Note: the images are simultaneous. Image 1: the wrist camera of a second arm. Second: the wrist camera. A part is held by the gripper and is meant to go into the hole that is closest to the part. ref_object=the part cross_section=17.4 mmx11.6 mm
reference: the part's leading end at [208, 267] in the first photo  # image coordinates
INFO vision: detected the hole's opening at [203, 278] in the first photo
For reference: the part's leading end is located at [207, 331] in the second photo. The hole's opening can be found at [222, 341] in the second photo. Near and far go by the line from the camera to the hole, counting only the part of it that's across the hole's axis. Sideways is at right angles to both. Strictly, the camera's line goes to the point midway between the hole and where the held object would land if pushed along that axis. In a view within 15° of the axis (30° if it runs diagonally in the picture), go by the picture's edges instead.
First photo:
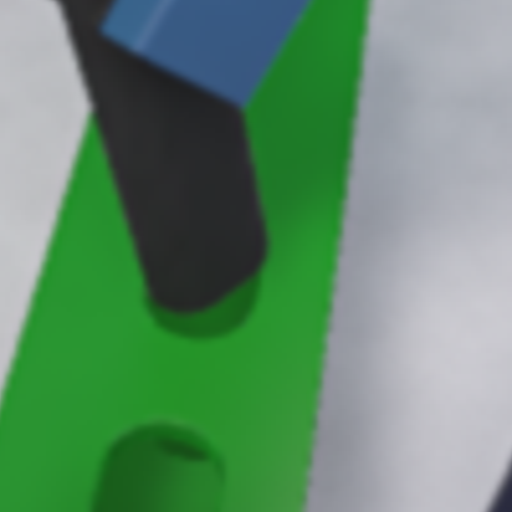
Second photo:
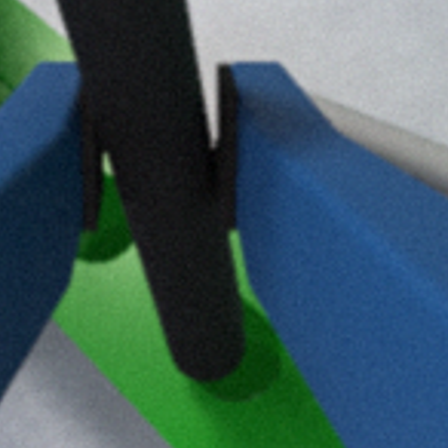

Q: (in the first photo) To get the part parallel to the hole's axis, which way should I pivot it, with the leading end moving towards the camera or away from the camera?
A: towards
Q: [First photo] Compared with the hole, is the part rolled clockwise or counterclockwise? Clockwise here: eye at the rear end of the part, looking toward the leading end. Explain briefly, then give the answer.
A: Across its leading end, its midline runs from [160, 303] to [255, 232]
Matched to the hole, that would run from [198, 317] to [217, 219]
So it's rolled about 41° clockwise
So: clockwise
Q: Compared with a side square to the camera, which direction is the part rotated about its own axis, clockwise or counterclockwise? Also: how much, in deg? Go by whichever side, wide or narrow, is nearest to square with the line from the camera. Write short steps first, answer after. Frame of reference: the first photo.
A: Across its leading end, its midline runs from [160, 303] to [255, 232]
Square to the camera, that would run from [147, 282] to [268, 252]
So it's rolled about 29° counterclockwise
So: counterclockwise, 29°
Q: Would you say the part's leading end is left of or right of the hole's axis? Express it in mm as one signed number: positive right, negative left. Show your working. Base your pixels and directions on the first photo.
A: Leading end at [208, 267], hole at [203, 278]
Gap along the axis ≈ 3.9 mm
Pushed straight in, it lands at [207, 288]
Its miss has a component of 5.0 px right
Scale that way ≈ 7.7 px/mm
Offset = 5.0 / 7.7 = 0.6 mm
So: 0.6
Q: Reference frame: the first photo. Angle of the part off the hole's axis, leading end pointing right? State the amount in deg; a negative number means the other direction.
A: 10
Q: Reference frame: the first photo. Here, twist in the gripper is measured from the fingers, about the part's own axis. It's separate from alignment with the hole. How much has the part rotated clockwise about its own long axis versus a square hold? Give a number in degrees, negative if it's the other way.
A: 0
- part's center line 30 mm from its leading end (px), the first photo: [166, 101]
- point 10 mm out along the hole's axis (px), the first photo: [204, 225]
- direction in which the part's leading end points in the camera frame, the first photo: [0.17, 0.61, 0.78]
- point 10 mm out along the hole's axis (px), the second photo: [211, 322]
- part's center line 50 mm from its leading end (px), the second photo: [158, 132]
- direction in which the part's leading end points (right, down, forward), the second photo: [0.15, 0.64, 0.75]
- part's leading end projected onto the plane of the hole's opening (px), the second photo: [211, 338]
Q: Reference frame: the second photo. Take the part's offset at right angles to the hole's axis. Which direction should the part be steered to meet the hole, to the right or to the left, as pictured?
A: It should be steered to the right.
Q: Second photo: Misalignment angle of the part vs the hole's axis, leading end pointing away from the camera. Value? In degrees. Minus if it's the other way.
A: -7
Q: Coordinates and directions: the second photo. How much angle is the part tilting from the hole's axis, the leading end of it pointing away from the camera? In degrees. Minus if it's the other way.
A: -7
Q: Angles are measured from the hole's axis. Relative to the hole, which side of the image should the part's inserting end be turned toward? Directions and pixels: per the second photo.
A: Right
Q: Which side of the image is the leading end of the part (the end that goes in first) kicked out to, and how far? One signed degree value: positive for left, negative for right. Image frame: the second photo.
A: 8°
